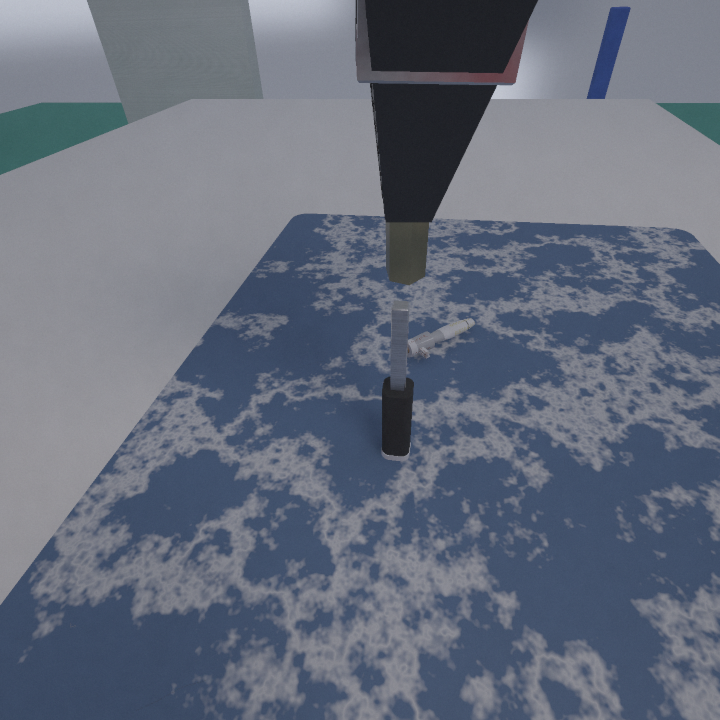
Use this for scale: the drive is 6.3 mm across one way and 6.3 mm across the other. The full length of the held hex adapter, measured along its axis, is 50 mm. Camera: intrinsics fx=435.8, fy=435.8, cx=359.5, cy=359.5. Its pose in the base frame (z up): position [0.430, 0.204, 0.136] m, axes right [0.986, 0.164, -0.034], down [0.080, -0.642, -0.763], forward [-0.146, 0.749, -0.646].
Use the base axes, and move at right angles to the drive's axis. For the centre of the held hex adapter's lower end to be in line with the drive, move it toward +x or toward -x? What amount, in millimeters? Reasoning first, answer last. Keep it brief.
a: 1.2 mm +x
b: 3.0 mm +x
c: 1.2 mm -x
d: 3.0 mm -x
Move to the right ≈ -1.3 mm, along [1.00, 0.07, 0.00]
Move further from the camera ≈ -0.8 mm, along [-0.07, 1.00, 0.00]
x: -1.3 × 1.0 + -0.8 × -0.07 = -1.2 mm
=> c
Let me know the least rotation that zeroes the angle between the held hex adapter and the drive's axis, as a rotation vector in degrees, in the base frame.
[-8, 0, 0]
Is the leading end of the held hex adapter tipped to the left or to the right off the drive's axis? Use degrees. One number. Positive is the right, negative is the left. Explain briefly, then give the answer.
Leading end at (405, 273)
10 mm back along its center line: (406, 249)
If it were straight, that would be at (406, 246)
The difference has a component of 0.1 px to the left
At about 2.98 px/mm, that's 0.1 / 2.98 = 0.0 mm
Its rear end leans asin(0.0 / 10) = 0° that way
=> 0
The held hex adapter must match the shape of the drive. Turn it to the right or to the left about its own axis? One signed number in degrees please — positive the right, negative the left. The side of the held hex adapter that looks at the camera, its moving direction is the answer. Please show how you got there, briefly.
Across its leading end, its midline runs from (387, 269) to (423, 277)
Matched to the drive, that would run from (386, 272) to (424, 274)
So it's rolled about 13° to the left
=> 13
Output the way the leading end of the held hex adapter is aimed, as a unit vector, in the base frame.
[-0.01, 0.14, -0.99]
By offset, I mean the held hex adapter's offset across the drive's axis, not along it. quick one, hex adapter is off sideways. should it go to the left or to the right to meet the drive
to the left
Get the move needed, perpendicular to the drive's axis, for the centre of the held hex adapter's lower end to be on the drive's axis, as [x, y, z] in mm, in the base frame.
[-1.2, -0.9, 0.0]
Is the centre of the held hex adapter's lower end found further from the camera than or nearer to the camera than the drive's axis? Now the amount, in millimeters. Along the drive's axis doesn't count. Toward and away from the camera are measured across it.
further, 0.8 mm
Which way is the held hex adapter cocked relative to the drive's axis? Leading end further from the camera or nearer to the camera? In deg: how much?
further, 8°
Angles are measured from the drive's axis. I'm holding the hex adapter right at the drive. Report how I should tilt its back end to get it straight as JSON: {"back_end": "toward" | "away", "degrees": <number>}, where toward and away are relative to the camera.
{"back_end": "away", "degrees": 8}
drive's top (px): (400, 304)
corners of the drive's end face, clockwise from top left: (394, 300), (408, 301), (407, 309), (392, 308)
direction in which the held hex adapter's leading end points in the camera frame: [0.05, 0.66, 0.75]
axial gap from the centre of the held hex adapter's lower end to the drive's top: 12.8 mm
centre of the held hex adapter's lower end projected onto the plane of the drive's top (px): (404, 303)
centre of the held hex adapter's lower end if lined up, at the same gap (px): (401, 274)
